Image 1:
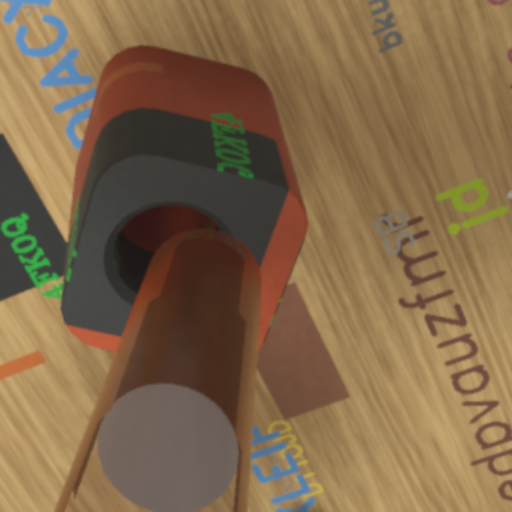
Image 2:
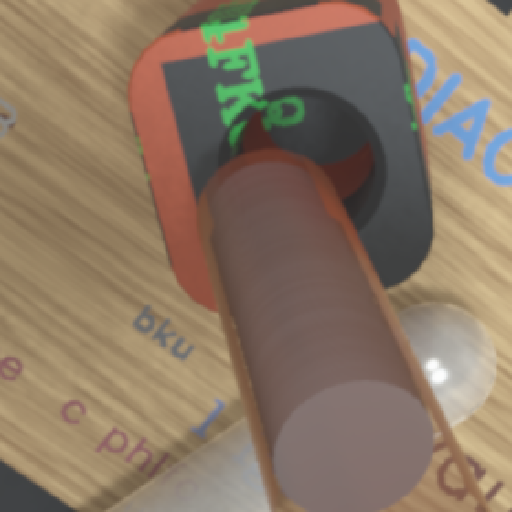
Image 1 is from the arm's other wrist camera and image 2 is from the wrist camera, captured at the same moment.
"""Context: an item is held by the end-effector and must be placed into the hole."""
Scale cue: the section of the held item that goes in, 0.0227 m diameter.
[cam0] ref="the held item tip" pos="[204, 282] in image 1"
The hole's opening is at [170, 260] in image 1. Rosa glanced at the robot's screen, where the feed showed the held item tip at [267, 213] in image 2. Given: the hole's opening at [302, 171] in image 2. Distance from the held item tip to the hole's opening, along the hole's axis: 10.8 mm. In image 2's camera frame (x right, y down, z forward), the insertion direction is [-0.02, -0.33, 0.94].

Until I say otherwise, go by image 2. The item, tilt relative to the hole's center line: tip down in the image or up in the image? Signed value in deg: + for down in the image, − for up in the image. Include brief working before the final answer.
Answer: Tip at [267, 213]
50 mm back along its center line: [325, 372]
If it were straight, that would be at [232, 319]
The difference has a component of 58.8 px down in the image
At about 7.38 px/mm, that's 58.8 / 7.38 = 8.0 mm
Its rear end leans asin(8.0 / 50) = 9° that way, so its tip points up in the image
Final answer: -9
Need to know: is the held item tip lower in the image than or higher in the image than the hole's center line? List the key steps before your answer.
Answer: Tip at [267, 213], hole at [302, 171]
Gap along the axis ≈ 10.8 mm
Pushed straight in, it lands at [273, 196]
Its miss has a component of 25.3 px down in the image
Scale that way ≈ 5.88 px/mm
Offset = 25.3 / 5.88 = 4.3 mm
Final answer: Lower
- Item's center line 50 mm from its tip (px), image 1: [180, 391]
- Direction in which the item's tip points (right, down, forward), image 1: [0.16, -0.21, 0.96]
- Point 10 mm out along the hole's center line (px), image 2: [298, 186]
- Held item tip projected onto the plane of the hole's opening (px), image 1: [201, 253]
